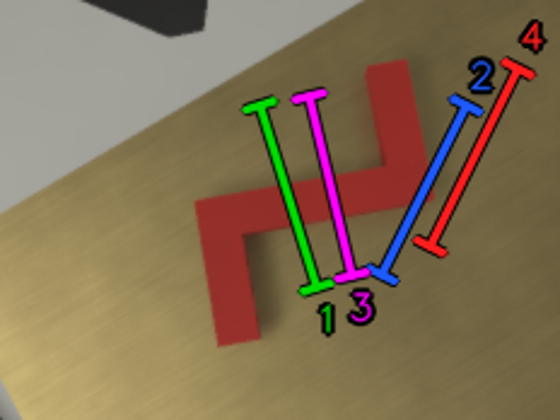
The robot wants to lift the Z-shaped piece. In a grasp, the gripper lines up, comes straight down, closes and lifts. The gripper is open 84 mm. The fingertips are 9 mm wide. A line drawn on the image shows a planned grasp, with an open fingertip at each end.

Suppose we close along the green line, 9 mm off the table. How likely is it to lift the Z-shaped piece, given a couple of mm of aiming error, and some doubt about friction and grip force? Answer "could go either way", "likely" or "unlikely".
likely
